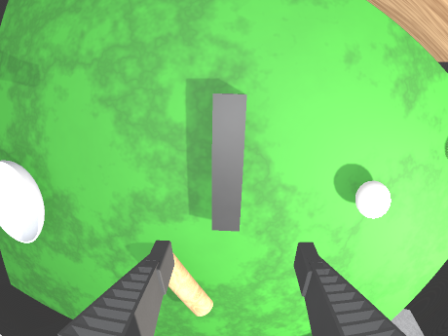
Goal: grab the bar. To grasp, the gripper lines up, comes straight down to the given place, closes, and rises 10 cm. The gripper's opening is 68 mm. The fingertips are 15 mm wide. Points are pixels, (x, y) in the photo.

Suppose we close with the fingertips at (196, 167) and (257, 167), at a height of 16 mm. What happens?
It's held firmly, and lifts cleanly.
